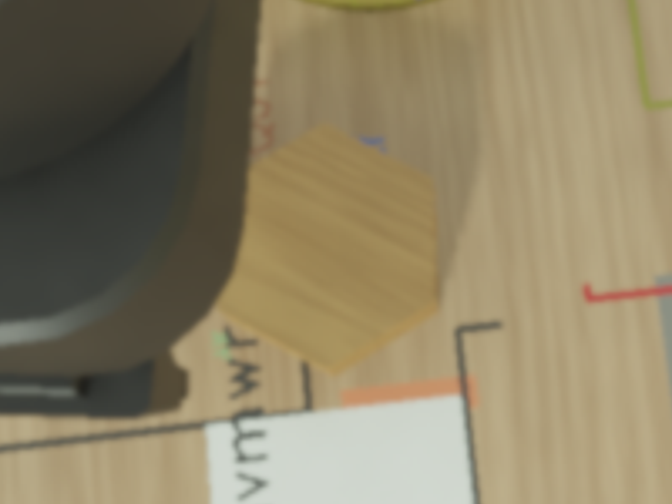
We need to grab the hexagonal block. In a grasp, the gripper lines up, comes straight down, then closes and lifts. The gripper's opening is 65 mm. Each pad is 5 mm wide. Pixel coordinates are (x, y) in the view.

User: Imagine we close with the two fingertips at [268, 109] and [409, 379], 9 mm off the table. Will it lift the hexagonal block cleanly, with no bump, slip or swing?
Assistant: Yes
